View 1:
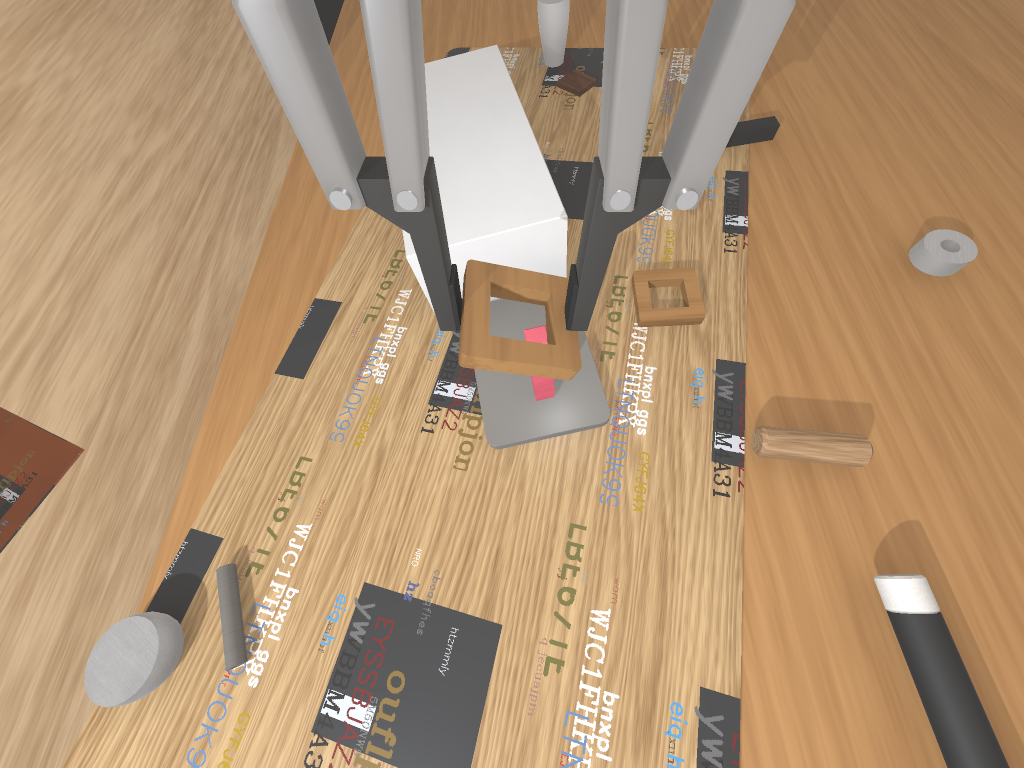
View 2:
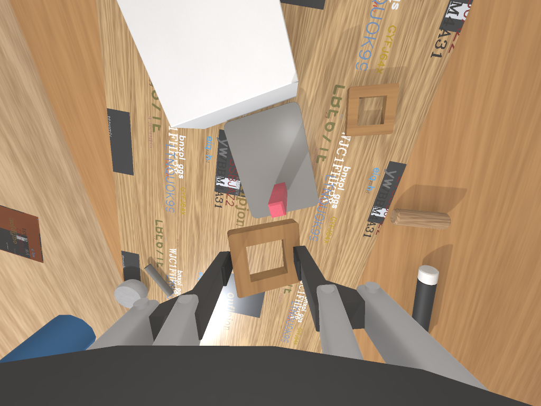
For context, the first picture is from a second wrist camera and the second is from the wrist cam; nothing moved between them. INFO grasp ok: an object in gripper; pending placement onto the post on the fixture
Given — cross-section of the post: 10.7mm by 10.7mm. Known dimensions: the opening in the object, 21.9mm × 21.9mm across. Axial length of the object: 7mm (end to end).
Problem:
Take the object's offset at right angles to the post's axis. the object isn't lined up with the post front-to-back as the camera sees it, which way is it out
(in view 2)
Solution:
back, away from the camera

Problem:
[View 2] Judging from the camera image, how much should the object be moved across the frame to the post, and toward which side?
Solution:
2.1 mm toward the right

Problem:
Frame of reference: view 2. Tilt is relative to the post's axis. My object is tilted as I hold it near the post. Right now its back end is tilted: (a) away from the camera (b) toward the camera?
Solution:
b

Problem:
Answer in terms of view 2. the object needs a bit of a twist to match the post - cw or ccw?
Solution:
ccw

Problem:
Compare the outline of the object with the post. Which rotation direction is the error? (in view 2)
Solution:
Clockwise

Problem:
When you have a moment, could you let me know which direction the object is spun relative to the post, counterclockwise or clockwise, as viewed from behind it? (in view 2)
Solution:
Clockwise

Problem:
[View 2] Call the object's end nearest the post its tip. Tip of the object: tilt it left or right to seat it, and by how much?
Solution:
Right by 20°
